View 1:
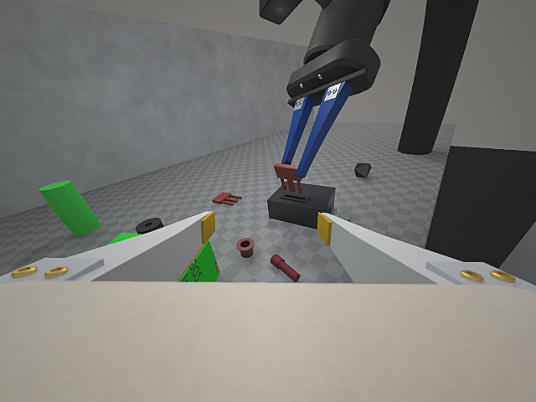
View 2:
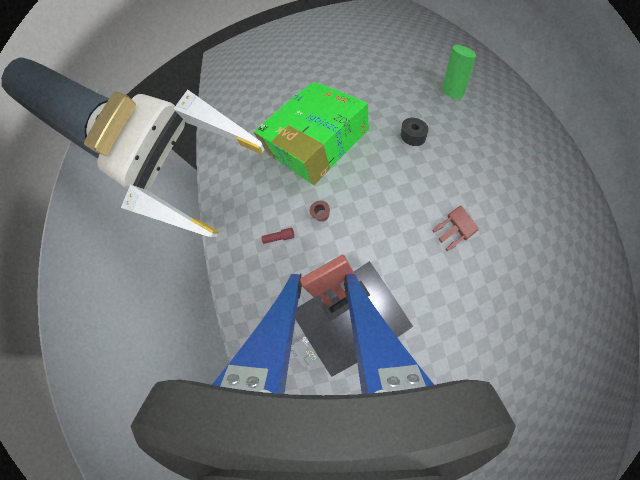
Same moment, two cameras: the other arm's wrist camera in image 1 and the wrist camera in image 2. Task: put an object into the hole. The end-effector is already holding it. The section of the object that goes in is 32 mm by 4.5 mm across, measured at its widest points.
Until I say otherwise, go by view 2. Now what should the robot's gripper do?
Tilt the object's back end 11 deg right and 19 deg down in the image, pivoting on its leading end. Turn it 4 deg counterclockwise, as seen from its back end. Move the object 0.001 m right and 0.004 m down in the image. Then guide it straight in.

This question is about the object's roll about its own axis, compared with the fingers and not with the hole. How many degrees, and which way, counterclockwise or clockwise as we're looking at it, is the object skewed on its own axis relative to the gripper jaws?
22 degrees counterclockwise

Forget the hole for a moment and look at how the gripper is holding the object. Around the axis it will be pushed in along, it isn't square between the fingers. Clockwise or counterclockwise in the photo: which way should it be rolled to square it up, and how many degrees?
clockwise, 22 degrees
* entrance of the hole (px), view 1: [294, 197]
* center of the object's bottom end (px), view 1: [292, 191]
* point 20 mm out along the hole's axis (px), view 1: [294, 185]
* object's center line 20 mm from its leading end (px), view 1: [290, 181]
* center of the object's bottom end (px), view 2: [342, 295]
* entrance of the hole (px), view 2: [345, 300]
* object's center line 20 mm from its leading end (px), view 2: [335, 286]
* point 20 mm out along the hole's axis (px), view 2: [343, 300]
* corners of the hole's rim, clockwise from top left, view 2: [328, 308], [359, 288], [362, 293], [331, 313]
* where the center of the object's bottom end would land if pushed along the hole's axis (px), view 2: [344, 296]
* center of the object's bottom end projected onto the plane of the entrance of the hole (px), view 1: [293, 198]
